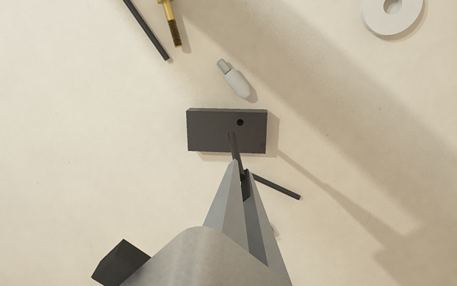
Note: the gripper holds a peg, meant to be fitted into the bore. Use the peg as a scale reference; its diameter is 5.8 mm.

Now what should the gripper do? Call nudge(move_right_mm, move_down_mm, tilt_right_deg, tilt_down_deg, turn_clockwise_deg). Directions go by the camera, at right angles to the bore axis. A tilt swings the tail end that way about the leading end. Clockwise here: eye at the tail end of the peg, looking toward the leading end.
nudge(5.5, -1.7, -10, -7, 0)
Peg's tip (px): [231, 133]
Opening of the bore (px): [240, 122]
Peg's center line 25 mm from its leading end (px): [234, 146]
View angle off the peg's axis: 24°

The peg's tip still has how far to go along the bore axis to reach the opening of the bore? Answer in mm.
Hard to tell from nearly end-on: about 29 to 56 mm. A side view would settle it.
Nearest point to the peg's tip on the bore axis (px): [237, 132]
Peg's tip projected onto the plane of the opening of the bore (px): [234, 124]
